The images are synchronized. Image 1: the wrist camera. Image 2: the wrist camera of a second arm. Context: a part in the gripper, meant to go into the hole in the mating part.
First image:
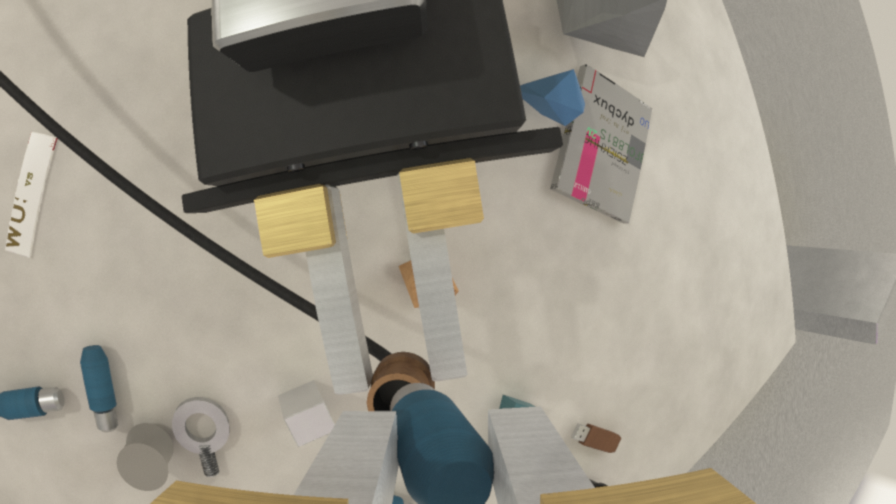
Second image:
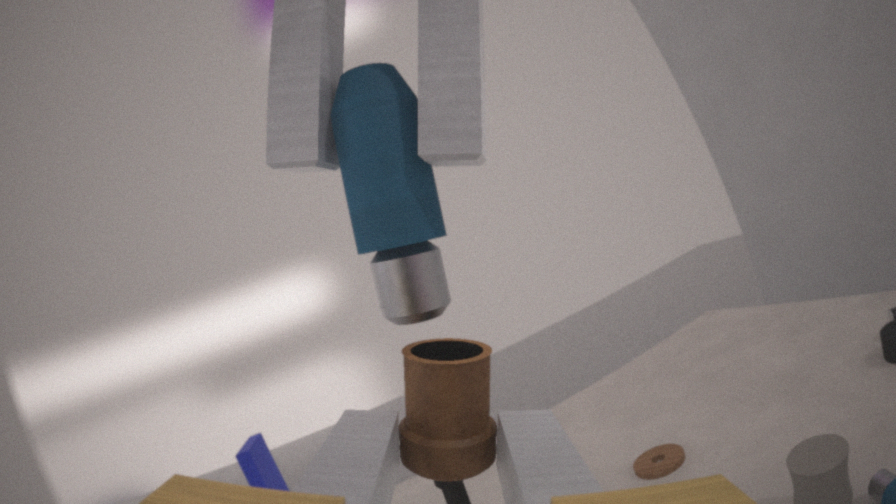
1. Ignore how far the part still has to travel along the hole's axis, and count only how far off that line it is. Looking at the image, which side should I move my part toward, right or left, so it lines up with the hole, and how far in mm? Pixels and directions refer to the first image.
Left, 4.5 mm
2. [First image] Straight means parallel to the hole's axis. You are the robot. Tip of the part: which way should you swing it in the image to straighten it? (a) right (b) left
a
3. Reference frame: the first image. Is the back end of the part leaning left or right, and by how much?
Right, 11°
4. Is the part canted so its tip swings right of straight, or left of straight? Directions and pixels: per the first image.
Left
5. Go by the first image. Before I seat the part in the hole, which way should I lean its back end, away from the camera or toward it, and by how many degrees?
Away from the camera, by 3 degrees.
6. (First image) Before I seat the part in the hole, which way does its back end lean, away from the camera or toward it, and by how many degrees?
Toward the camera, by 3 degrees.
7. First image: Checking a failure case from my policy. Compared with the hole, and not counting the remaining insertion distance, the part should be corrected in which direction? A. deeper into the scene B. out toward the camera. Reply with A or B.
A
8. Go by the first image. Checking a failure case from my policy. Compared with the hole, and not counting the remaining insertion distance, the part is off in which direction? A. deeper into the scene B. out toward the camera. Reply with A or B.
B
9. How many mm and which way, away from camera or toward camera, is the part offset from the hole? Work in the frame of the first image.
2.8 mm toward the camera.
